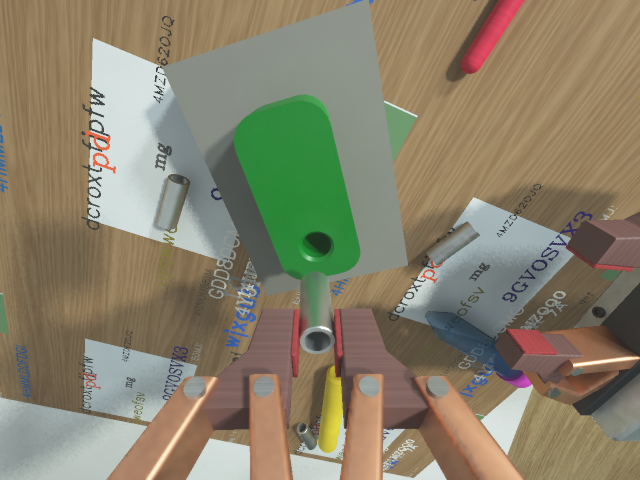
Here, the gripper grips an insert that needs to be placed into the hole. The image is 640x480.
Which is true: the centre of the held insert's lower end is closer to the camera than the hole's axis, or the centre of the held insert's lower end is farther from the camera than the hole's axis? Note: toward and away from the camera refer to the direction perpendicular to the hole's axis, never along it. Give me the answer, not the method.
farther

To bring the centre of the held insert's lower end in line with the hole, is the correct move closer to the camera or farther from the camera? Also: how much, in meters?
0.0083 m closer

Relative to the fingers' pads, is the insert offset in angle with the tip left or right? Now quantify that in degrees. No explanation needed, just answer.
2° left

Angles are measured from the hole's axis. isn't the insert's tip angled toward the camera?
no

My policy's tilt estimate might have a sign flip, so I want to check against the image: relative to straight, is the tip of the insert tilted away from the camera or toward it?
The tip is tilted away from the camera.

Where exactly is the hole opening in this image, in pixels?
(316, 247)

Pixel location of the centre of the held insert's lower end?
(314, 283)

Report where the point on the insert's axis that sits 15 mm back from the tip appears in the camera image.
(315, 311)

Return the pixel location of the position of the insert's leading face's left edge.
(300, 283)

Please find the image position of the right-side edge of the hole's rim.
(331, 247)

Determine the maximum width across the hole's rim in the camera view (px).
29

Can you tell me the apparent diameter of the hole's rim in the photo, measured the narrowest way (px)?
25

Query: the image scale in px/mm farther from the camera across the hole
2.3

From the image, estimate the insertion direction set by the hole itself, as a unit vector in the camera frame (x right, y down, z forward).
[-0.01, -0.50, 0.87]

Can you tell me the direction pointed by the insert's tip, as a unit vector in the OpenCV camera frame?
[-0.04, -0.45, 0.89]

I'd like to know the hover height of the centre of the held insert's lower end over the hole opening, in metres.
0.0113

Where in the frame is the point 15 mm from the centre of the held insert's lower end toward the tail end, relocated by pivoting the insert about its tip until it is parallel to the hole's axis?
(314, 313)

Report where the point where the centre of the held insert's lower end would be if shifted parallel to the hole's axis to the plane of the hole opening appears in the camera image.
(314, 265)
